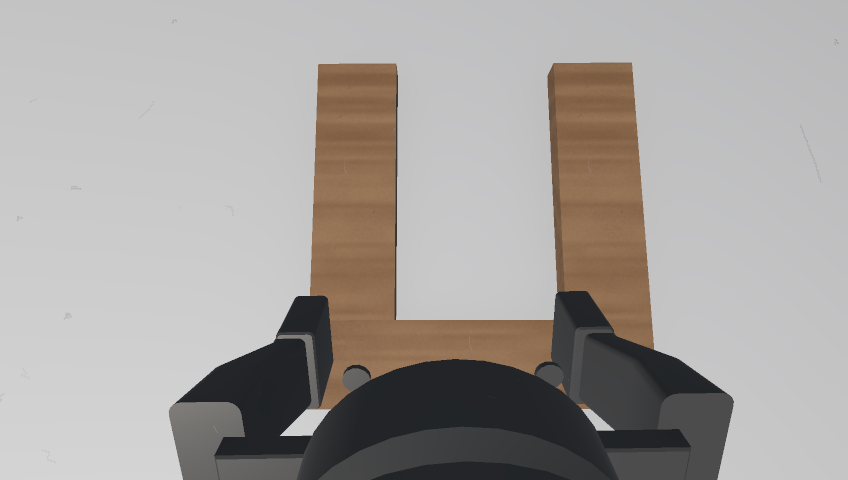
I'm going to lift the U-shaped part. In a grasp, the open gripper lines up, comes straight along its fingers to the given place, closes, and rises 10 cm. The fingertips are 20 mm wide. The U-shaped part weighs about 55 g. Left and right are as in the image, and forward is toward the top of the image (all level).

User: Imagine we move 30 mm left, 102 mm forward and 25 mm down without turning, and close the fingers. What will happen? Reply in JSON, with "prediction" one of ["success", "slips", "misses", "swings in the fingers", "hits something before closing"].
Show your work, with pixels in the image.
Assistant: Open fingertips: [270, 50] and [443, 47]
Their height above the table: 11 mm
Way in: clear.
The fingers overlap it by 4 mm from their tips.
Width at the pads: 28 mm
Once gripped, the pads press on it head-on.
Weight: about 55 g
Center of mass: [477, 253]
The pads can hold that.
Answer: {"prediction": "success"}
